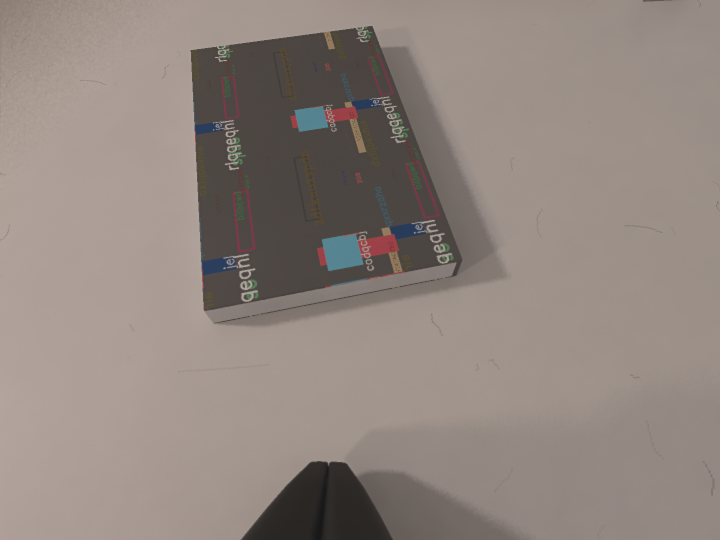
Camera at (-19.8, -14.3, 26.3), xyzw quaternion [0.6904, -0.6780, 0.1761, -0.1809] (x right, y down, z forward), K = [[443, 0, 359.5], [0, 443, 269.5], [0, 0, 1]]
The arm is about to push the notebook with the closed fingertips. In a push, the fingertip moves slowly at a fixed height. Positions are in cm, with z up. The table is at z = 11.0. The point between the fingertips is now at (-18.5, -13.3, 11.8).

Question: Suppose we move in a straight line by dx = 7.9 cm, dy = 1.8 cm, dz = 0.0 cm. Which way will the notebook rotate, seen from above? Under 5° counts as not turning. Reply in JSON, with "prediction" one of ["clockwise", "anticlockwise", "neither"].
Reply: {"prediction": "neither"}

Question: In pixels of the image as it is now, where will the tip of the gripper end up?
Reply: (293, 244)

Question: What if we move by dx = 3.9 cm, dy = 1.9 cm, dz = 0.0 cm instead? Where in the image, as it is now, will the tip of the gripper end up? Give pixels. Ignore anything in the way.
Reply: (280, 341)

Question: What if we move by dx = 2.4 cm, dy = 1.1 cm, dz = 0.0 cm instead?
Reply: (297, 385)

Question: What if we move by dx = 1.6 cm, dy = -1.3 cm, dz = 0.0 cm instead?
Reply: (372, 412)

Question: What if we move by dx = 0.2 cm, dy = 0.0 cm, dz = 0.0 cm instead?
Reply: (329, 461)

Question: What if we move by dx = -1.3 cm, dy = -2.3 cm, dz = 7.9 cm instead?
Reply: (461, 523)

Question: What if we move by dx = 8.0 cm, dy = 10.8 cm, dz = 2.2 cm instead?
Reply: (24, 203)

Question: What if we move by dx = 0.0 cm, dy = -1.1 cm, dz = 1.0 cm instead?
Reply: (364, 465)
